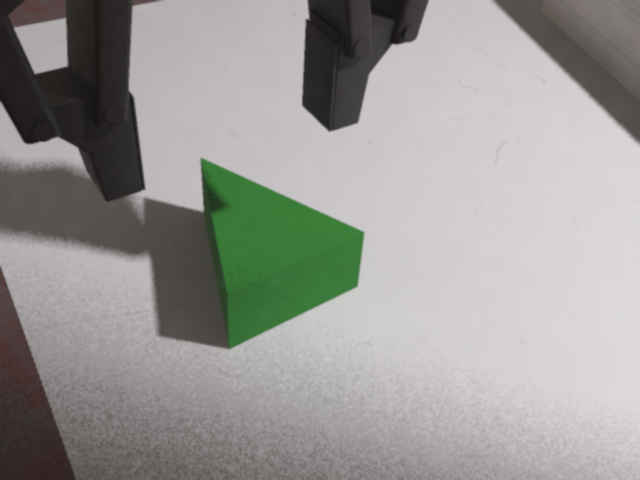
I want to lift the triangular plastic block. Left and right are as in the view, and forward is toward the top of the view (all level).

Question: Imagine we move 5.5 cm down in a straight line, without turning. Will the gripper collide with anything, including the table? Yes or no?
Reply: Yes
